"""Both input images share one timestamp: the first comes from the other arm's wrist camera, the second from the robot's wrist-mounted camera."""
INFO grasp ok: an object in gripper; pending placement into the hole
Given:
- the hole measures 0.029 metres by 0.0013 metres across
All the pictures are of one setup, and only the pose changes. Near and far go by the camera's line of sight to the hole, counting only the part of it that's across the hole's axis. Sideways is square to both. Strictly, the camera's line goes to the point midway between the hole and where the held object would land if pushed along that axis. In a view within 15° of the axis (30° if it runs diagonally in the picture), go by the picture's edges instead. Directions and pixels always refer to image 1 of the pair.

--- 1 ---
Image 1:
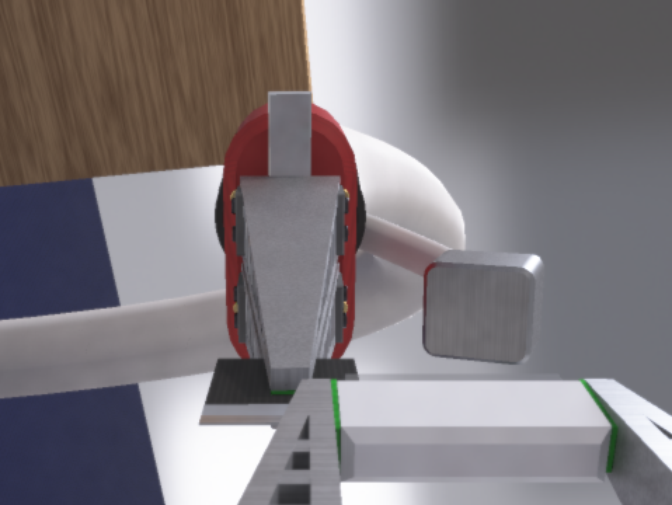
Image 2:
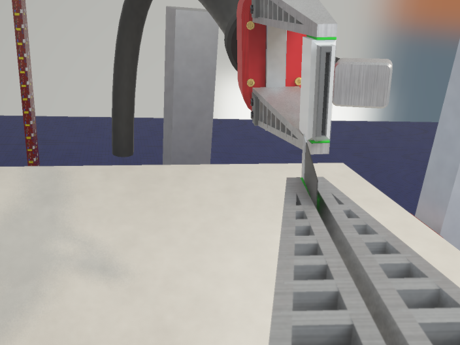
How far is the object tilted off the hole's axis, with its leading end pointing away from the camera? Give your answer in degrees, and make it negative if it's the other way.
-7
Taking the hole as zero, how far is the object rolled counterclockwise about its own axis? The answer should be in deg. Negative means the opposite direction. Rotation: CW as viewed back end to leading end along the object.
0
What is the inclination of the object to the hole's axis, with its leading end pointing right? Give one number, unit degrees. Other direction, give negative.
+2
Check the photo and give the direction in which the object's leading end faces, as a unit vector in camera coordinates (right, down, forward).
[0.01, 0.25, -0.97]

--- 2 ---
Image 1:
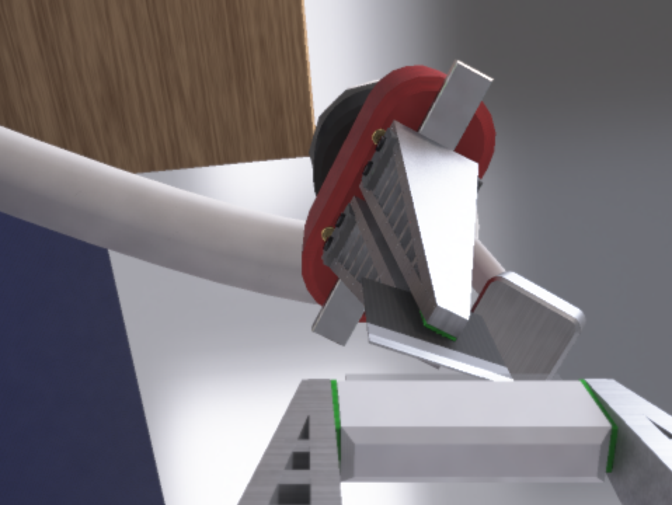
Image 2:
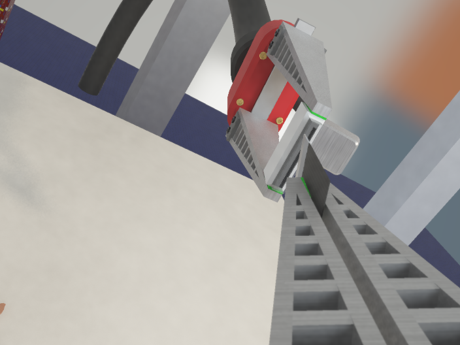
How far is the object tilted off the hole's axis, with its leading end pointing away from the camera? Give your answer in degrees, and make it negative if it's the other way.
-1
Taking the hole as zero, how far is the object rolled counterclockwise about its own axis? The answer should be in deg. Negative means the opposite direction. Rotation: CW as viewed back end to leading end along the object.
+18
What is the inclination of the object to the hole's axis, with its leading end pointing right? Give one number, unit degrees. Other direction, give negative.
-1
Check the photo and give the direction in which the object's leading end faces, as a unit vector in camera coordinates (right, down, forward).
[-0.03, 0.36, -0.93]

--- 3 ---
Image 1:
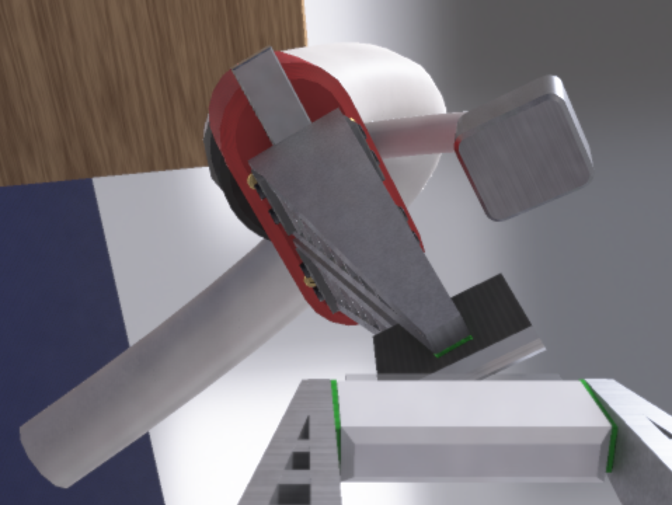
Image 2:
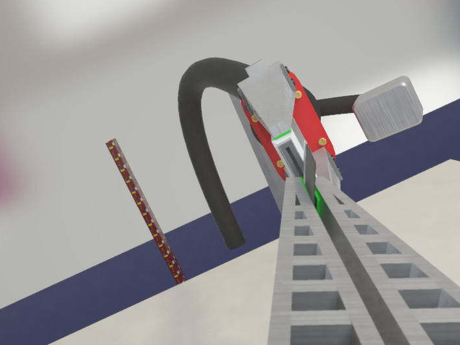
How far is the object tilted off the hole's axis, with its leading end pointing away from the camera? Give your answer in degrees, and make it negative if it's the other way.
-1
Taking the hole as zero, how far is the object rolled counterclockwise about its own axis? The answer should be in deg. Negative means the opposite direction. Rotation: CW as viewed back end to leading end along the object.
-29
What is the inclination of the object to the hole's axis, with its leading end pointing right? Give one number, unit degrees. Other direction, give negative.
-2
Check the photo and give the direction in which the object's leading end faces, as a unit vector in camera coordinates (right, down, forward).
[-0.03, 0.36, -0.93]

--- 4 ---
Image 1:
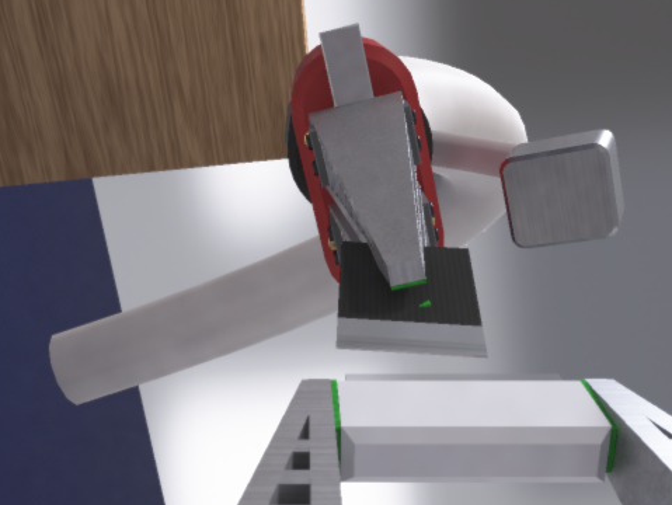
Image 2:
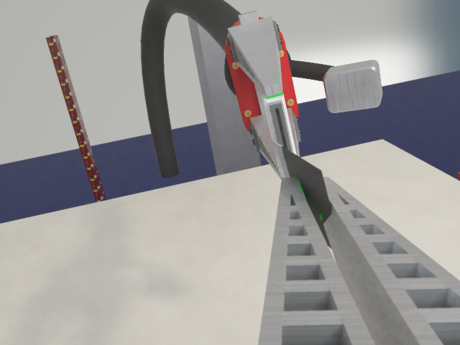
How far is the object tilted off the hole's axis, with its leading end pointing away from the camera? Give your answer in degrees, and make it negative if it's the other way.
+12
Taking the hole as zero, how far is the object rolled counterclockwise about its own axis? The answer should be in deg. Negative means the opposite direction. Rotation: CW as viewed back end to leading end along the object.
+2
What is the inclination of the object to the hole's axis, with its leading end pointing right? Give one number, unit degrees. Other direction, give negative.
-8
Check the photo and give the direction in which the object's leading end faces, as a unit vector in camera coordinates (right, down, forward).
[-0.06, 0.57, -0.82]
